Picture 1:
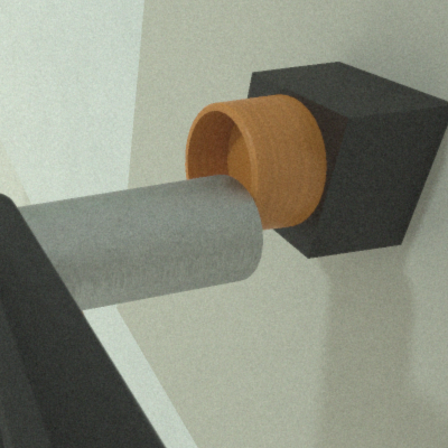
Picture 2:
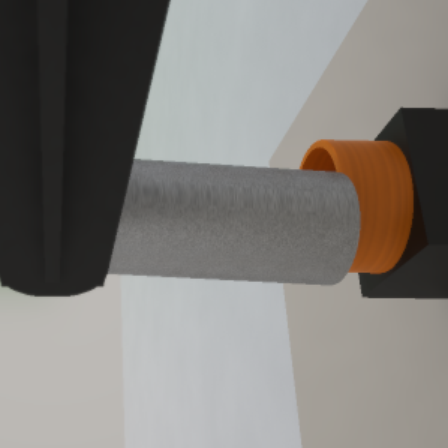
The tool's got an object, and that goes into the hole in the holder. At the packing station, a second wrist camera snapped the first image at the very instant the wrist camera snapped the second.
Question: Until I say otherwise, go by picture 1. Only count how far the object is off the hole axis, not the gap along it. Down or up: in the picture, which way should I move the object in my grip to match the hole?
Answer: up

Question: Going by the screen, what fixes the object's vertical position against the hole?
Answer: Bring it higher

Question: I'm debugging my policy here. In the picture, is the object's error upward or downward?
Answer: Downward

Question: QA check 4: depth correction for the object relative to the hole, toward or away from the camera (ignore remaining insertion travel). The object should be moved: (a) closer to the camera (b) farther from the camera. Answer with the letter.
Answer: b

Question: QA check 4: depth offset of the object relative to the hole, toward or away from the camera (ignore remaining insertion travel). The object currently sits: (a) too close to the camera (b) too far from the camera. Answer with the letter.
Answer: a

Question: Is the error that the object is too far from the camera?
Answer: No

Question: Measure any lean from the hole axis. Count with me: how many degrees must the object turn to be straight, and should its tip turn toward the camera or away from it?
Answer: 4 degrees, toward the camera.

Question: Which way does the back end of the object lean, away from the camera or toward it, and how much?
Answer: Toward the camera, 4 degrees.

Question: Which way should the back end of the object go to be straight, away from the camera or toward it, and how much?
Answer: Away from the camera, 4 degrees.
